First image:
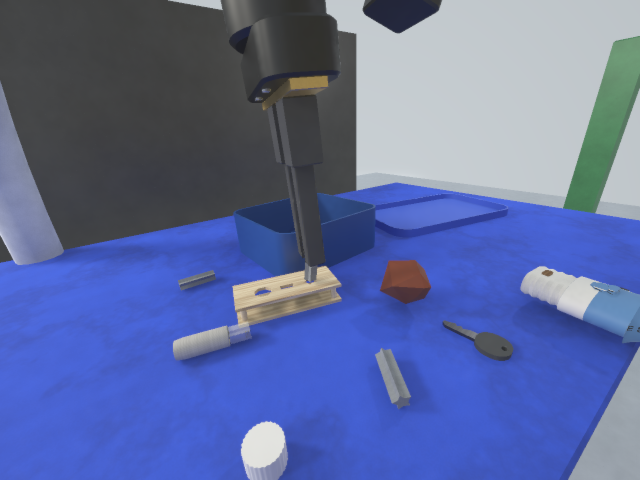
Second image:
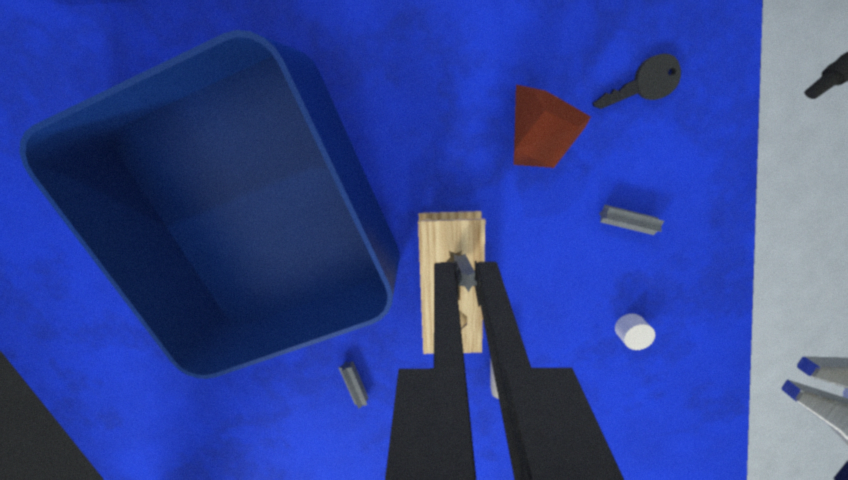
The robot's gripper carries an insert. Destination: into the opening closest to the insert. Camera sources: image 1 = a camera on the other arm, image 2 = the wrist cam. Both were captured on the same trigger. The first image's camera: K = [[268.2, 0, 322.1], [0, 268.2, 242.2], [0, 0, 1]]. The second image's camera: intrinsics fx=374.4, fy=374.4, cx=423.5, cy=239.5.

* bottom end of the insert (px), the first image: (310, 278)
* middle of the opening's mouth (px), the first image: (309, 280)
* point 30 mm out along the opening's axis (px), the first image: (307, 250)
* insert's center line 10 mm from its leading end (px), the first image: (310, 268)
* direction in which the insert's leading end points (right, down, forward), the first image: [-0.08, 0.92, 0.38]
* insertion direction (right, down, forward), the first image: [0.05, 0.92, 0.38]
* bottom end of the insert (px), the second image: (459, 261)
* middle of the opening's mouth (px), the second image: (455, 258)
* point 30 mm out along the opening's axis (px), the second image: (460, 282)
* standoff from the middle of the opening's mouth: 3 mm
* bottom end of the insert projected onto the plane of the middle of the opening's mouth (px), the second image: (459, 259)
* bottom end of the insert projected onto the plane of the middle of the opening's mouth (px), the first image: (310, 282)
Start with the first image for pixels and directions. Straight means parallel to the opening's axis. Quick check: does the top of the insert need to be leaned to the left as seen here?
Yes.
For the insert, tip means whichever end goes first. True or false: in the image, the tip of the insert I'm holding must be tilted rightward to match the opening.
True
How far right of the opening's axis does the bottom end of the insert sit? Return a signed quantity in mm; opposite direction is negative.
0
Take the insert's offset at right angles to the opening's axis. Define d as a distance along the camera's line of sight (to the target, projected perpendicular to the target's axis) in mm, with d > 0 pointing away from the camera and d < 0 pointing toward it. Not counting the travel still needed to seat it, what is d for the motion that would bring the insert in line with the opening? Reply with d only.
2
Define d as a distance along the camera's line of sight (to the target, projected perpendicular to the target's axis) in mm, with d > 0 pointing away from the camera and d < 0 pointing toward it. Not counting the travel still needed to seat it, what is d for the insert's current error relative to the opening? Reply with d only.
-2
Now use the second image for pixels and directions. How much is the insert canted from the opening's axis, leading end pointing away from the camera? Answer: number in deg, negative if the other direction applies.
+7
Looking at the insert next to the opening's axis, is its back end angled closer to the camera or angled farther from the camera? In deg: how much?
closer, 7°
